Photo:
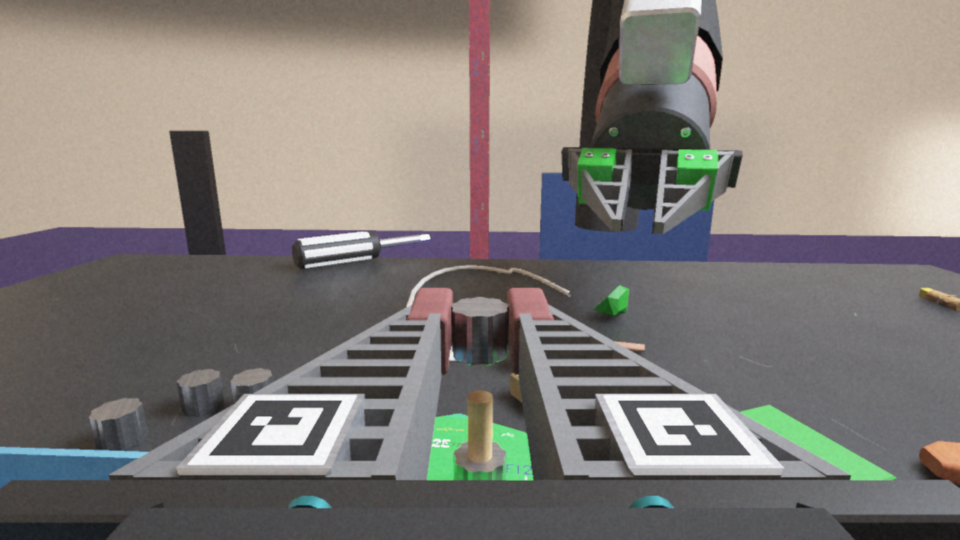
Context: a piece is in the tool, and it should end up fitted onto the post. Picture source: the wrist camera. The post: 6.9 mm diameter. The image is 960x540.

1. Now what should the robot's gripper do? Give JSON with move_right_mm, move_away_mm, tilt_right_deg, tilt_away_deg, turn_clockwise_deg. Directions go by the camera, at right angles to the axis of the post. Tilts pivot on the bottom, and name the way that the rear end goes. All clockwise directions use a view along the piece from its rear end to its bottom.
{"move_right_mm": 0.0, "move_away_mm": 0.0, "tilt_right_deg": 0, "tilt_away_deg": 0, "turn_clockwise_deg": 0}
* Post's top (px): [479, 396]
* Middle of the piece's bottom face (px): [479, 353]
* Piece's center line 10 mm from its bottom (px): [479, 318]
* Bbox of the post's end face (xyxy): [467, 390, 492, 403]
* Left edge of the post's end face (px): [467, 396]
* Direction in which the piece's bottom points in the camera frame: [0.00, 0.97, 0.26]
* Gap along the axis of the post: 13 mm
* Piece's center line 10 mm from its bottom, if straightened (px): [479, 318]
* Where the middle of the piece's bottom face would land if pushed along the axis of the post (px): [479, 396]
